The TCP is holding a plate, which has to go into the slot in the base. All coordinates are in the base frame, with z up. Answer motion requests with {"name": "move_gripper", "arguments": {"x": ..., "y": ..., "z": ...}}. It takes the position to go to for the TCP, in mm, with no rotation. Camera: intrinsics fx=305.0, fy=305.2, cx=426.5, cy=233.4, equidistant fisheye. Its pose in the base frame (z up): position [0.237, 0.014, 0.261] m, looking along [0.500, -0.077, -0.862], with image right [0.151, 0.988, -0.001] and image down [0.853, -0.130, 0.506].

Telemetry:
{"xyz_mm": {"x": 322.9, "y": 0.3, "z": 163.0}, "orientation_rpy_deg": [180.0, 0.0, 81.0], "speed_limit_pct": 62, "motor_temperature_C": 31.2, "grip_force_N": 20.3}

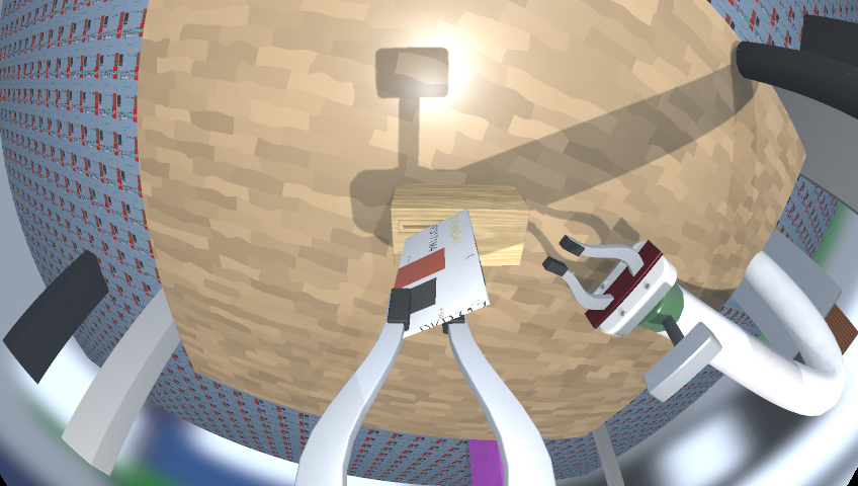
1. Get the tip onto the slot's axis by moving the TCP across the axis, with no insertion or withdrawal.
{"name": "move_gripper", "arguments": {"x": 337.0, "y": -2.8, "z": 163.0}}
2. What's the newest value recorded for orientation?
[180.0, 0.0, 81.0]
